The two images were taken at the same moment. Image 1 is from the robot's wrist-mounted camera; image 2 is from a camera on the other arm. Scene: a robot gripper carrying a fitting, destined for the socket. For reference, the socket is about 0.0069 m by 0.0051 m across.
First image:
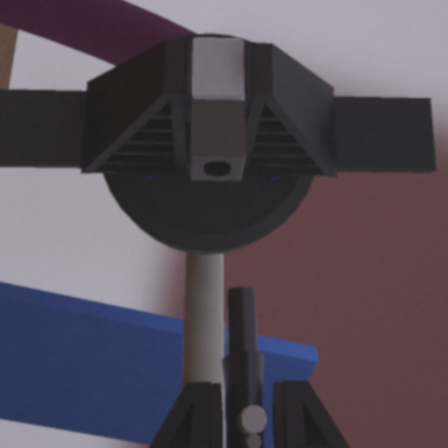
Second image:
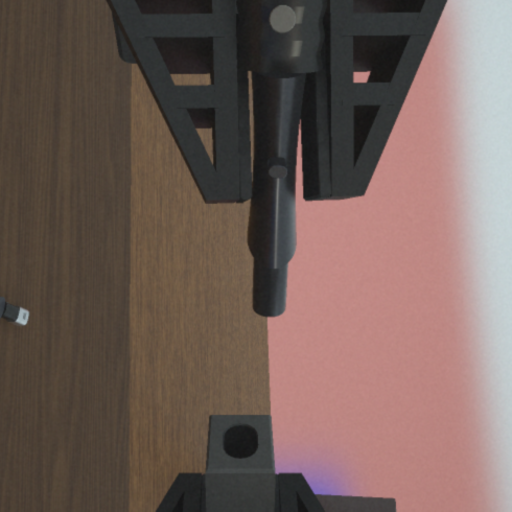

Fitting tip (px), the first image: [240, 290]
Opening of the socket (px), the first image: [216, 169]
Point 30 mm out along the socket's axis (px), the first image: [216, 335]
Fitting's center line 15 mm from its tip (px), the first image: [243, 386]
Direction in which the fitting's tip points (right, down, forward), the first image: [-0.03, -0.88, 0.48]
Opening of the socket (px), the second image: [240, 440]
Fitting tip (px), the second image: [268, 304]
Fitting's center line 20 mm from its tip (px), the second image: [274, 171]
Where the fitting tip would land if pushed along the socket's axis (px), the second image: [266, 434]
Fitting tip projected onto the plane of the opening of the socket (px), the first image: [238, 166]
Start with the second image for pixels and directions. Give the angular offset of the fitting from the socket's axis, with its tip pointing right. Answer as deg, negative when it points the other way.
-1.0
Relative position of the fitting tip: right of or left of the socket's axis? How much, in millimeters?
Right, 4.0 mm
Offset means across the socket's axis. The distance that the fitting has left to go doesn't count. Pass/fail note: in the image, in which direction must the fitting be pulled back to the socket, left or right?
Left
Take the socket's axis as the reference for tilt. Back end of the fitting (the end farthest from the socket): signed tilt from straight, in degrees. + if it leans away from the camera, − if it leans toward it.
-1.6°
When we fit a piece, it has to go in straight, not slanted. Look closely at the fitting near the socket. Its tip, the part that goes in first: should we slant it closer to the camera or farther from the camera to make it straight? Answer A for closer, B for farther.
A
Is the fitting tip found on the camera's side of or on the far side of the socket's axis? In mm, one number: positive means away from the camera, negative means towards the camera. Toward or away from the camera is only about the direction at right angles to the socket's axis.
1.4
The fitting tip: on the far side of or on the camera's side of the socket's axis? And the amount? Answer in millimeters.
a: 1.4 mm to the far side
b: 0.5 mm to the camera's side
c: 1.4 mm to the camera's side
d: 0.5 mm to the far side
a
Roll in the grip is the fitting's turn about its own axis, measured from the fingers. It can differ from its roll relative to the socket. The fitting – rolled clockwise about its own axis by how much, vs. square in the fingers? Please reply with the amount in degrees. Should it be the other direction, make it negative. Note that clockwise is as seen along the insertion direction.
6.3
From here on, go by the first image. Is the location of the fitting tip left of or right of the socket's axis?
Right
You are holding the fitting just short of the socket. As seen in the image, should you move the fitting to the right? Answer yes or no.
No
